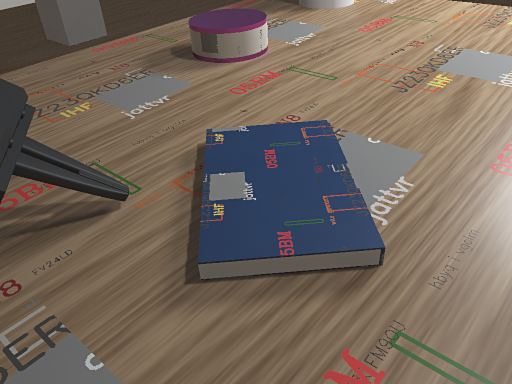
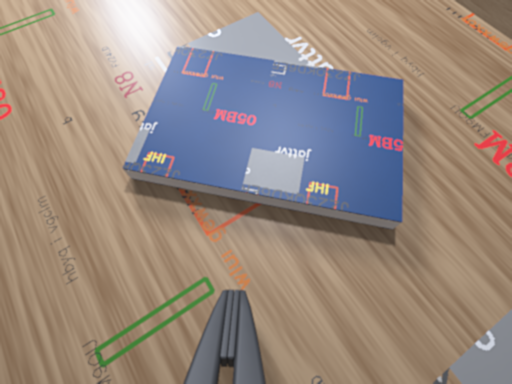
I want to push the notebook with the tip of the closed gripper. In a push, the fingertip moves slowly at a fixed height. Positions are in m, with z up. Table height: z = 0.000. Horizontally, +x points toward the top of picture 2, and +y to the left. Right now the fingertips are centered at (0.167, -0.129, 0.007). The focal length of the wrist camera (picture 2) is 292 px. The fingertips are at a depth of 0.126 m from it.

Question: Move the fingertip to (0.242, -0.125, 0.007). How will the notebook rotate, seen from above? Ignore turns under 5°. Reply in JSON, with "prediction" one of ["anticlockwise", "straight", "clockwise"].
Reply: {"prediction": "clockwise"}
